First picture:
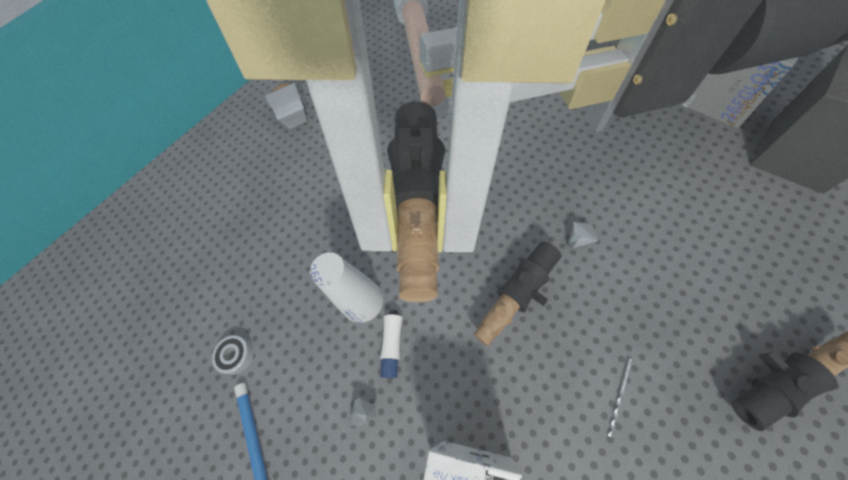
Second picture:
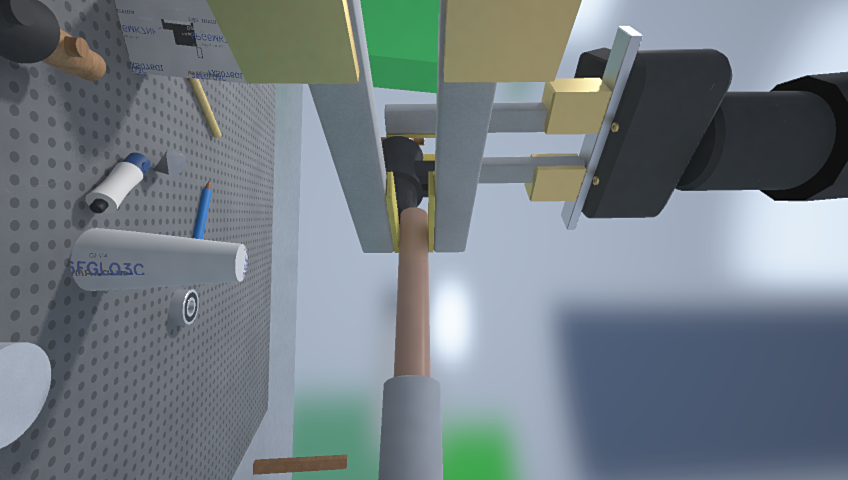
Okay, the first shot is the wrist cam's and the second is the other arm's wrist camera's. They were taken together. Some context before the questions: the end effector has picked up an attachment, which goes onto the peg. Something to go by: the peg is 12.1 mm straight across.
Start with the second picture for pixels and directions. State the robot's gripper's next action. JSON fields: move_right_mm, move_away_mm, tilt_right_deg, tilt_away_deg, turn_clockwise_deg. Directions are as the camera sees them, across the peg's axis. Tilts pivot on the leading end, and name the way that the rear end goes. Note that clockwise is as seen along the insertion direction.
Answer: {"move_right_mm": 8.9, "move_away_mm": -9.7, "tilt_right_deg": -1, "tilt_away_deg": -8, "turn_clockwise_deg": 0}
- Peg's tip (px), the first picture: (433, 96)
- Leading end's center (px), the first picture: (415, 117)
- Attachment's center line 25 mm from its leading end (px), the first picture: (416, 156)
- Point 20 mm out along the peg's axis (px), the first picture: (440, 126)
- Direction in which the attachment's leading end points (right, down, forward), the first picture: [-0.03, -0.87, 0.49]
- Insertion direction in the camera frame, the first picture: [-0.16, -0.86, 0.49]
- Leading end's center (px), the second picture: (393, 224)
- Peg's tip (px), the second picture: (414, 216)
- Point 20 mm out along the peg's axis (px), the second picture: (414, 183)
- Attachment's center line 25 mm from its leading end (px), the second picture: (396, 190)
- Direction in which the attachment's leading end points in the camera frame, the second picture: [0.01, 0.71, -0.70]
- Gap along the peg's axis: 2.7 mm
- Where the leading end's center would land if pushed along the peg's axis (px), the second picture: (393, 229)
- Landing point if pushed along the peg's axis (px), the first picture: (415, 113)
